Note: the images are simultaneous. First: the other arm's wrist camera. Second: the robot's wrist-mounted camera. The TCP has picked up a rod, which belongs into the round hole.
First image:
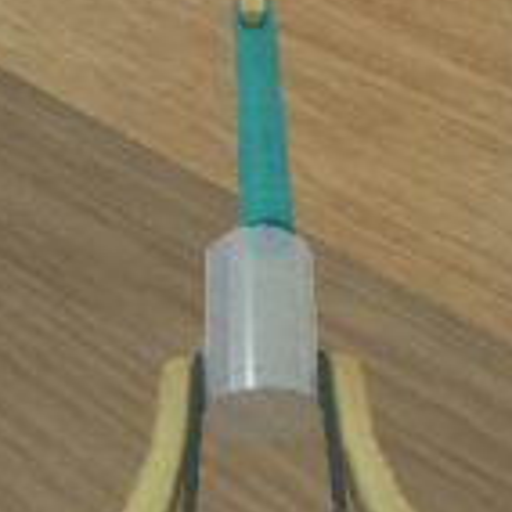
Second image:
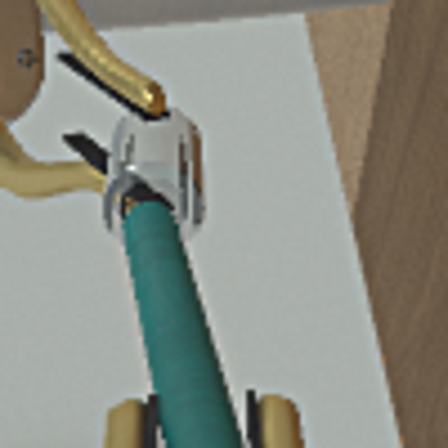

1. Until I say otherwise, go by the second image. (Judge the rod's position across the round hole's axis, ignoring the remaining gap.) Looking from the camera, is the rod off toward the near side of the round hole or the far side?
Far side

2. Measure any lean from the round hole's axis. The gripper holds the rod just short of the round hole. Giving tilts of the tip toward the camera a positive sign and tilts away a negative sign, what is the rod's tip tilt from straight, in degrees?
-1.8°

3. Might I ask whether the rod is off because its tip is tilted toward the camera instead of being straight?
No

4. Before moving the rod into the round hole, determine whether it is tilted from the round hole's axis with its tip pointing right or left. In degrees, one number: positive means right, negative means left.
-6.9

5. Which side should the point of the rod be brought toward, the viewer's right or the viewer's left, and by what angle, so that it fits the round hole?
The viewer's right, 6.9°

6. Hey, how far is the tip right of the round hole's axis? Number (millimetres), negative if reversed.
0
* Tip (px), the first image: (268, 237)
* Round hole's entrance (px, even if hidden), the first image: (258, 256)
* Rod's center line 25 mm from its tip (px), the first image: (261, 130)
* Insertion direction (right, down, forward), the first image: [0.05, 0.77, -0.63]
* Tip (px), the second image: (149, 227)
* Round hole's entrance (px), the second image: (153, 209)
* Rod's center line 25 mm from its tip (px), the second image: (169, 305)
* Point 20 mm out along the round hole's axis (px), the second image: (151, 271)
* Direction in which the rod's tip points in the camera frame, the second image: [-0.17, -0.39, 0.90]
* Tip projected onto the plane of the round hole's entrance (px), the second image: (150, 219)
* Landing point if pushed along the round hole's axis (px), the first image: (269, 253)

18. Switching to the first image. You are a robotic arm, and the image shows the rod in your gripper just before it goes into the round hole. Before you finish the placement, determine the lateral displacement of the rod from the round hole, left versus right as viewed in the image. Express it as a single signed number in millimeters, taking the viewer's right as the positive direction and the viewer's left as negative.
+2 mm

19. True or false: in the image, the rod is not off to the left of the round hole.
True
